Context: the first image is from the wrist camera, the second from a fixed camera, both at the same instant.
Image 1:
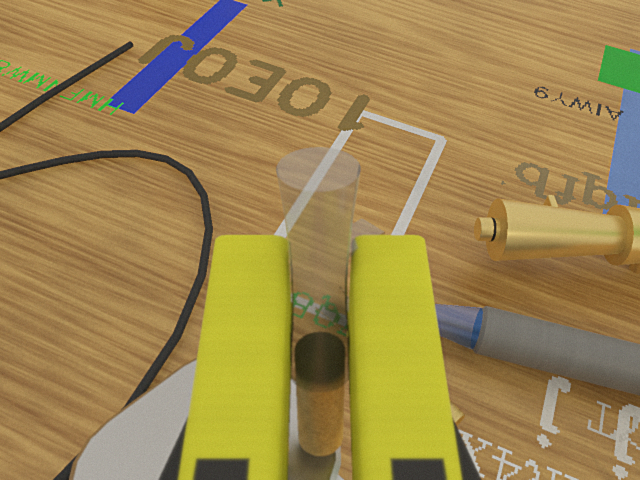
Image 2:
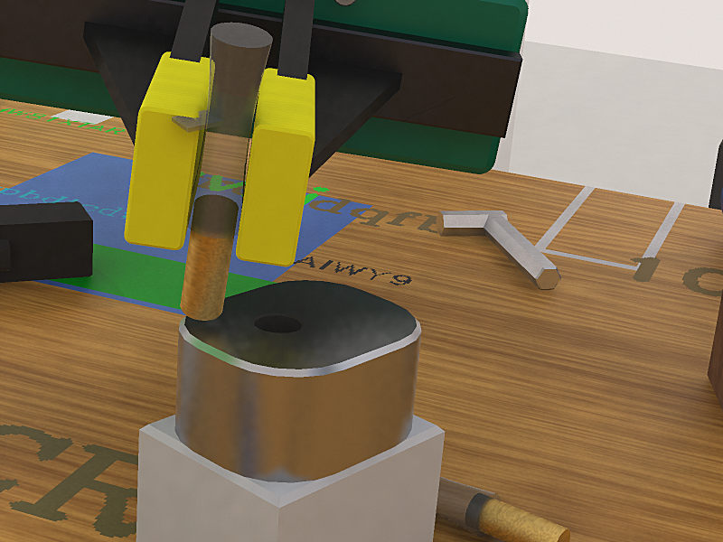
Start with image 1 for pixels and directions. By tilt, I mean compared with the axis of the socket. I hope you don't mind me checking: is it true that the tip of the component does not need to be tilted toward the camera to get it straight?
Yes

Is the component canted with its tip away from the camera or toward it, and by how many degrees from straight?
Tip toward the camera, 10°

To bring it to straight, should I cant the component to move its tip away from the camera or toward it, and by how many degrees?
Tip away from the camera, 10°

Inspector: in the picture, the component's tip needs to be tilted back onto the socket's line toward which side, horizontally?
Left

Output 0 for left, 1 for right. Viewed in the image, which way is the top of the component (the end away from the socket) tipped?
0

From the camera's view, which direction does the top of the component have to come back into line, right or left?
Right

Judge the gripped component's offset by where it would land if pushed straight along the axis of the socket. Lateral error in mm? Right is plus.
11.5 mm

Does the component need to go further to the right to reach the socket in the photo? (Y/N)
N

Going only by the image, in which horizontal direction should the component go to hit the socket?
Leftward

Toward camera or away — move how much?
2.6 mm toward the camera.

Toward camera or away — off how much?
2.6 mm away from the camera.
